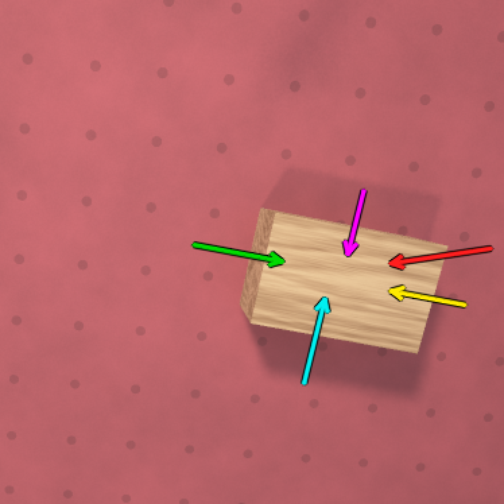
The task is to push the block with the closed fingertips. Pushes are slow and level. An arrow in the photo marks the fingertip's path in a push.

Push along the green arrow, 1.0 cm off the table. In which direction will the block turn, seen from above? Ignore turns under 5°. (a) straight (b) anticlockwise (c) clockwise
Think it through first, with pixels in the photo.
The push goes from (194, 244) to (281, 261).
In the photo, it goes mostly right.
The center of mass is at (335, 277). Projected to the push's height, it's at (329, 274).
The push's line passes through the center of mass.
Pushing right, through the center of mass, slides it with almost no turn.
Answer: a
